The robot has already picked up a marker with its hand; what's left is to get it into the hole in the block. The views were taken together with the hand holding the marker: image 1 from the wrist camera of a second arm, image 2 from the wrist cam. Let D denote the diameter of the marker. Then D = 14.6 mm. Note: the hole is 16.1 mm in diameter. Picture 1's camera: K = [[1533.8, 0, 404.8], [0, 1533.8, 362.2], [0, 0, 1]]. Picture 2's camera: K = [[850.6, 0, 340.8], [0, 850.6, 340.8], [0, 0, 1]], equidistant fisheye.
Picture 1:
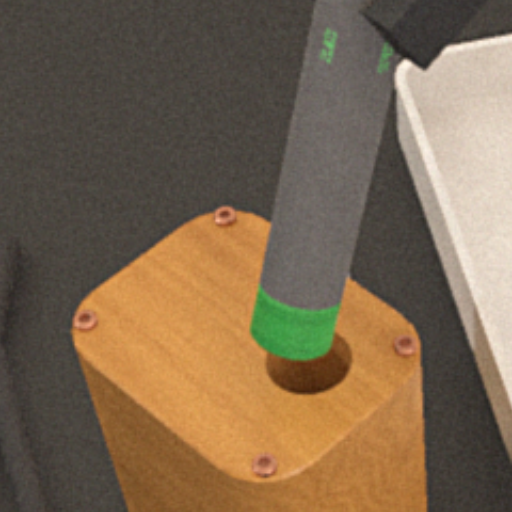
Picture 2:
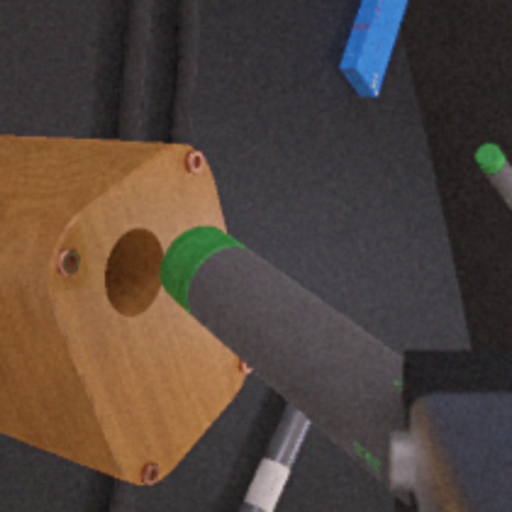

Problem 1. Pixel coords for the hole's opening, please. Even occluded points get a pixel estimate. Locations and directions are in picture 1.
[308, 360]
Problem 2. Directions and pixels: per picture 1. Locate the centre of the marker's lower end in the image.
[289, 340]
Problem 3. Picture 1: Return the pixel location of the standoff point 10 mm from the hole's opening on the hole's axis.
[304, 325]
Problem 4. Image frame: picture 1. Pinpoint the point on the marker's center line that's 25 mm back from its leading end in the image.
[317, 215]
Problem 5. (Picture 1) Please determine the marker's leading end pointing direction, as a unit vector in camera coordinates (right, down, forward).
[-0.22, 0.83, 0.51]
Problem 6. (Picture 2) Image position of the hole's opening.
[135, 272]
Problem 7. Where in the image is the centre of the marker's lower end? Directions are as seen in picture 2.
[194, 262]
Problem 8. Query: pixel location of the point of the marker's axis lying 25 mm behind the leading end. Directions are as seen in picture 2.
[273, 325]
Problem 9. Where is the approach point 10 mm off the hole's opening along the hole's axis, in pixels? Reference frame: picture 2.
[178, 280]
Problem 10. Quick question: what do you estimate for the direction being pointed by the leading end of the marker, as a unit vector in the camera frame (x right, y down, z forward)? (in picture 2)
[-0.61, -0.45, 0.66]
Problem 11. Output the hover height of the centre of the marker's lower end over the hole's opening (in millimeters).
10.5
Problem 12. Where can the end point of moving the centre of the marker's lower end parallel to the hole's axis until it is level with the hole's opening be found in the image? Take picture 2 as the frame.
[149, 254]
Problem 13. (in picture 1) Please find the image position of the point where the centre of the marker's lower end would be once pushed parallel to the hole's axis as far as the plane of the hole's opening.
[295, 377]
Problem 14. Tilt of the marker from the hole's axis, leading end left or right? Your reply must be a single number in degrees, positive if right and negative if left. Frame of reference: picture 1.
-18
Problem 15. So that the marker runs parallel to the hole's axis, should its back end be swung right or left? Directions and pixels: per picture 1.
left
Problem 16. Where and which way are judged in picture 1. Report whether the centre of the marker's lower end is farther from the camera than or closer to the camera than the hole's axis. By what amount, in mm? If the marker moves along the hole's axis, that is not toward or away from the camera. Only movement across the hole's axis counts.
3.5 mm closer
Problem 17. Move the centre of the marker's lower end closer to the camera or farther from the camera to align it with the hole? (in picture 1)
farther
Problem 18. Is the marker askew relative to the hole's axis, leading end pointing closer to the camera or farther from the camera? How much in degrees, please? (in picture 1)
18° closer
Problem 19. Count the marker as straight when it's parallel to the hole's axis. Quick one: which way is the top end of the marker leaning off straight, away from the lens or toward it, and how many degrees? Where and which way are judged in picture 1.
Away from the lens, 18°
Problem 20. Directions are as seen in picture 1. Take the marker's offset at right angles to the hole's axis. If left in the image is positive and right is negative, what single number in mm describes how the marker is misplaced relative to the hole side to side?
+2.9 mm
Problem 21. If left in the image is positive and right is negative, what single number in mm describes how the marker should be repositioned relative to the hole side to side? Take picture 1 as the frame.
-2.9 mm
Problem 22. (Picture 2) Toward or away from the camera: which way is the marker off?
Away from the camera
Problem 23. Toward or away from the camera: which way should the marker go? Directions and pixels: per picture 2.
Toward the camera
